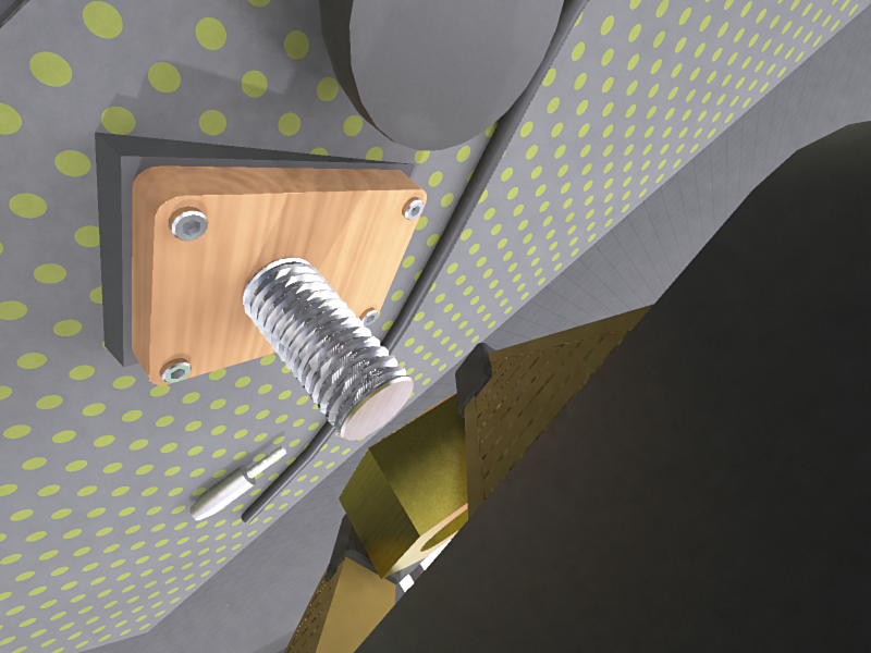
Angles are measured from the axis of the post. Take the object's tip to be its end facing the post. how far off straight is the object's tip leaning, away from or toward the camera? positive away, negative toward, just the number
+2°
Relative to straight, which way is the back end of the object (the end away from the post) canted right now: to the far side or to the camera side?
Camera side
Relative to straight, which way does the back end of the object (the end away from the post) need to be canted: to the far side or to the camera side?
Far side
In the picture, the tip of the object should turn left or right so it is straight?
left
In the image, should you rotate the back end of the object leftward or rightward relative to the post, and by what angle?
Rightward, 6°
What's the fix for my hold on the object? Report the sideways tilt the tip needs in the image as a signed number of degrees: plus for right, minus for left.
-6°
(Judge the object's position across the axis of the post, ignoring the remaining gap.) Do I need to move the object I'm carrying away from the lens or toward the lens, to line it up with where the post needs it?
I need to move it toward the lens.
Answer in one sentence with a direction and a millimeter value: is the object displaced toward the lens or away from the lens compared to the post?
It is displaced 1 mm away from the lens.
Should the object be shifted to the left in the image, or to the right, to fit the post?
It should be shifted to the left.
